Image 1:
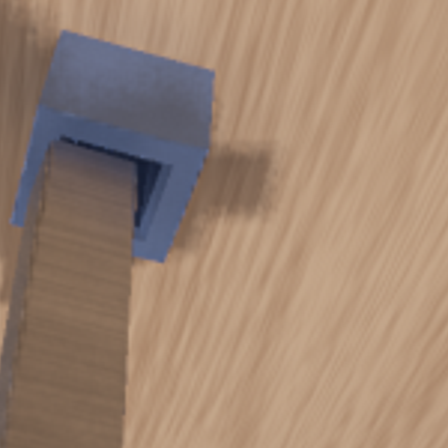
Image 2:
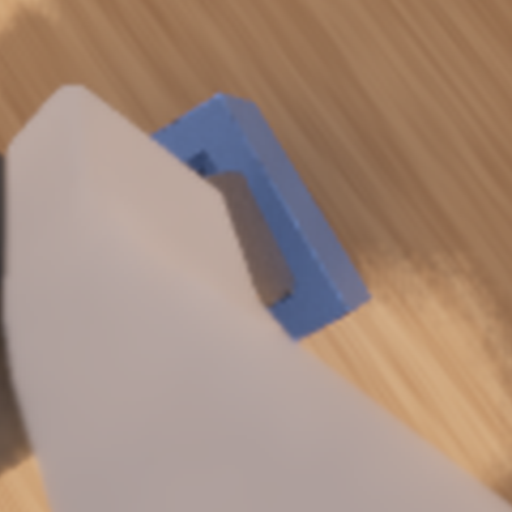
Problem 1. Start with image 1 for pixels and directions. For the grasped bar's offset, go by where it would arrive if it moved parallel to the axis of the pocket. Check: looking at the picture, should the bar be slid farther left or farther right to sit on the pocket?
Farther right

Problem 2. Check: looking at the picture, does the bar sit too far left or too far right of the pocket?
Too far left

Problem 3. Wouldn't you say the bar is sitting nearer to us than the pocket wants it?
Yes

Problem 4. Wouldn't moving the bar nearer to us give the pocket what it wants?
No

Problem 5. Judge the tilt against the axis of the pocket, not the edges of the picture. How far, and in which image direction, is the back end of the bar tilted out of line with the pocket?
4° to the right

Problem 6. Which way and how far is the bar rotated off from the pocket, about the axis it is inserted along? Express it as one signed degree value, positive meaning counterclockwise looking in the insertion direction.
-5°

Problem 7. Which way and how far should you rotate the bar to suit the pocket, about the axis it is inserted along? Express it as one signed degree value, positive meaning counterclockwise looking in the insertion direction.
+5°

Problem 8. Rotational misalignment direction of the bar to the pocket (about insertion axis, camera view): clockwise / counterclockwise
clockwise
